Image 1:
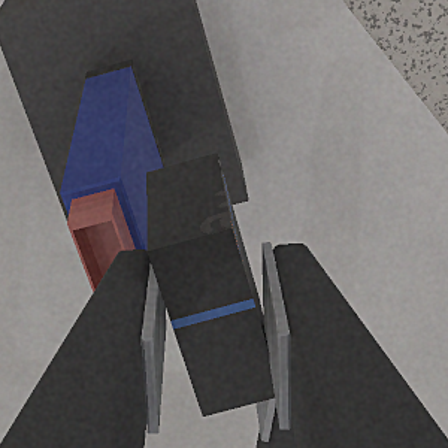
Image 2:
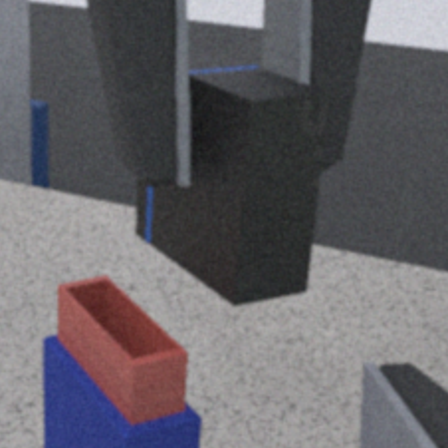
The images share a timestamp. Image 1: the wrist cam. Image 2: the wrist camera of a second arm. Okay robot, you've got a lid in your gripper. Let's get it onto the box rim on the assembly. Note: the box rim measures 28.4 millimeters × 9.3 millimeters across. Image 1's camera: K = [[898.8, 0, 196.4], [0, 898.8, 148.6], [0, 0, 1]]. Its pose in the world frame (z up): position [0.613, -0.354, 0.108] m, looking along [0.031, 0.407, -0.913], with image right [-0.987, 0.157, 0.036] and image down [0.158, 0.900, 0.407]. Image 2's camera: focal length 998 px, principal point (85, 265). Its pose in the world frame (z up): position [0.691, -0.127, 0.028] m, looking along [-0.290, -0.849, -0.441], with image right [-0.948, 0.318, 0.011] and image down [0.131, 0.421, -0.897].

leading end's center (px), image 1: (204, 236)
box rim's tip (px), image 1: (111, 277)
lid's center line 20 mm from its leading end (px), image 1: (211, 287)
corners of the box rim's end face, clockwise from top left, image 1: (67, 223), (111, 212), (152, 327), (110, 337)
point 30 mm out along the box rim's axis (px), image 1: (102, 369)
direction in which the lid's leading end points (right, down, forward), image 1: [-0.05, -0.36, 0.93]
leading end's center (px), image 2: (215, 262)
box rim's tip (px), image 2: (118, 316)
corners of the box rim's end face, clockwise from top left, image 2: (57, 284), (106, 274), (188, 352), (133, 365)
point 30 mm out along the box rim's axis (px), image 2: (124, 137)
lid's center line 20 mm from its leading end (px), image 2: (224, 150)
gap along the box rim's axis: 3 mm
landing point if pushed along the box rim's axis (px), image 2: (214, 278)
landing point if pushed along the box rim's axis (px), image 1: (204, 228)
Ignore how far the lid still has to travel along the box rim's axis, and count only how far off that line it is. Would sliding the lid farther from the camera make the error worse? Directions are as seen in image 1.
No
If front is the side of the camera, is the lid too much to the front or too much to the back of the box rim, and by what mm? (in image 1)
Too much to the front, 11 mm.
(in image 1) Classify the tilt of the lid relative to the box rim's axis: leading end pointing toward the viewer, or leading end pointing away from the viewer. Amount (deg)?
3° away
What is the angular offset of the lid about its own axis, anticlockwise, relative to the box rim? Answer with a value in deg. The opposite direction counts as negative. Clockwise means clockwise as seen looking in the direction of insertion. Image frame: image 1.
0
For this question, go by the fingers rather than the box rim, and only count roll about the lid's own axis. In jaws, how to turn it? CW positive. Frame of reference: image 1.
+13°
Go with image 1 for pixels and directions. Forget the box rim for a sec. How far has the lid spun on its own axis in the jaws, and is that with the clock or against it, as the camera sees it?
13 degrees against the clock
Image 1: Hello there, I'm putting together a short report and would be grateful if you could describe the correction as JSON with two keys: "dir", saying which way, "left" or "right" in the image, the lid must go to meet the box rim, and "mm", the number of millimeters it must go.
{"dir": "left", "mm": 19}
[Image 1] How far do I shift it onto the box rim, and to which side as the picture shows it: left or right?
19 mm to the left
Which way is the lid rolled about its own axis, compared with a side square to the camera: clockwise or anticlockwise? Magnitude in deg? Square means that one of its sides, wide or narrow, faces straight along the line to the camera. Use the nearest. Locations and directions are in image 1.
9° anticlockwise
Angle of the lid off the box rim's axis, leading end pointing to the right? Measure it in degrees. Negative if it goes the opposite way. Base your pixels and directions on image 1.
-1
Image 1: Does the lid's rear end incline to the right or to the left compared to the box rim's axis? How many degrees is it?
1° right
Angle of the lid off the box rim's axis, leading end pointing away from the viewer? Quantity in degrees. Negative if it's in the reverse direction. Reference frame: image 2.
-3
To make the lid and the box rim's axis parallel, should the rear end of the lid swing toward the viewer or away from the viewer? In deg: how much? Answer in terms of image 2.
3° toward
